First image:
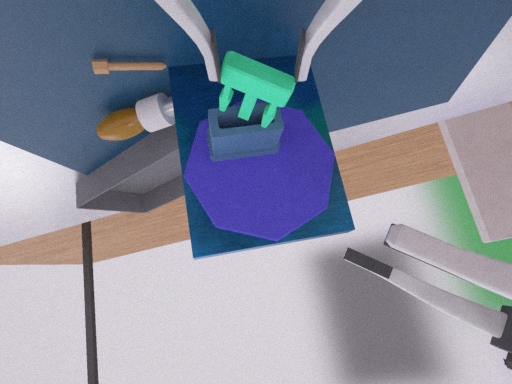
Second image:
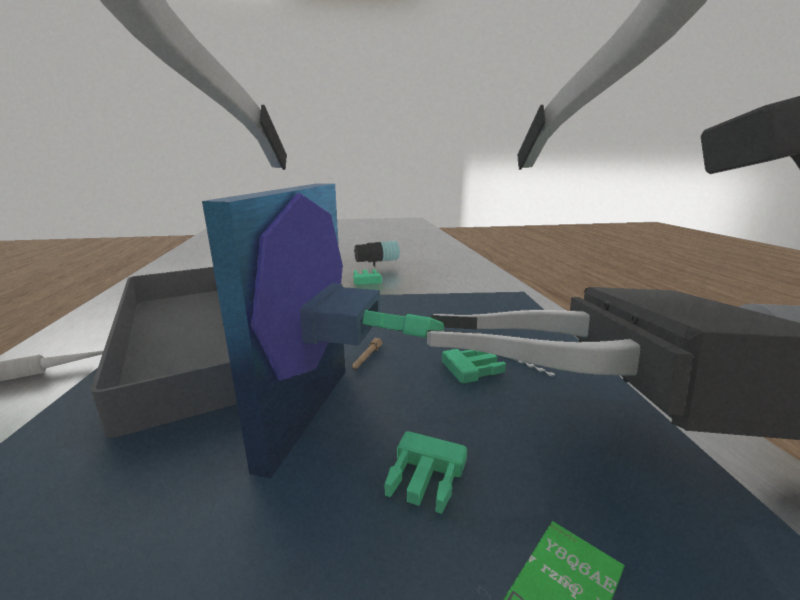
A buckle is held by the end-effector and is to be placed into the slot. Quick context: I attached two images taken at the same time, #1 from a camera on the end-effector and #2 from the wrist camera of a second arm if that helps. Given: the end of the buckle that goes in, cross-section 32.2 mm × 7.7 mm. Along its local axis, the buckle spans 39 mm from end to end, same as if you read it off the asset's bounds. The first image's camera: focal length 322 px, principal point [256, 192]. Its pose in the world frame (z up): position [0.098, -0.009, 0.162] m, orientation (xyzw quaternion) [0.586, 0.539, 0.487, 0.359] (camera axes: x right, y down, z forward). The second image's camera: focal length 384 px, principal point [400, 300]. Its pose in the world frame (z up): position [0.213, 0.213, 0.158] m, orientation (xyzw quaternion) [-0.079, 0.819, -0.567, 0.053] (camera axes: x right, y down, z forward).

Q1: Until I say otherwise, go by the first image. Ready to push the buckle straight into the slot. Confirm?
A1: Not yet. Swing the buckle's back end 7° to the left and 2° toward the viewer, pivoting on its leading end. Roll it 27° anticlockwise, as seen from its back end. Shift the buckle 1.3 mm to the right and 2.0 mm toward the viewer. Then push it straight in.
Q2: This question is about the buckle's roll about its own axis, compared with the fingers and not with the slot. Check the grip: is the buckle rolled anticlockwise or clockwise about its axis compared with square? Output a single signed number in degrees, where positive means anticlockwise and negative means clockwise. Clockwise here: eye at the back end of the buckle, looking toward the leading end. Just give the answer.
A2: -17
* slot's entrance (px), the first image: [246, 118]
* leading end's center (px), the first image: [244, 113]
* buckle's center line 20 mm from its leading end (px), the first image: [252, 93]
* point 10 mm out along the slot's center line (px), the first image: [247, 110]
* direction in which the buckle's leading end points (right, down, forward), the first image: [-0.23, 0.31, 0.92]
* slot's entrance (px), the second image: [369, 316]
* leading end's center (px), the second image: [373, 319]
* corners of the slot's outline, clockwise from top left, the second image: [377, 299], [378, 312], [360, 335], [360, 320]
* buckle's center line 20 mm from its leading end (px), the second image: [405, 324]
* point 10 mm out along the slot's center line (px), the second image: [386, 317]
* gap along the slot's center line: 2.1 mm
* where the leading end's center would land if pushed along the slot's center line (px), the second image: [370, 319]
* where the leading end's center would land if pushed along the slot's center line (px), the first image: [244, 115]
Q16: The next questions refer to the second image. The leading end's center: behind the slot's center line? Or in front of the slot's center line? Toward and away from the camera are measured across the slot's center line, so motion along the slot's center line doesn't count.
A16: behind
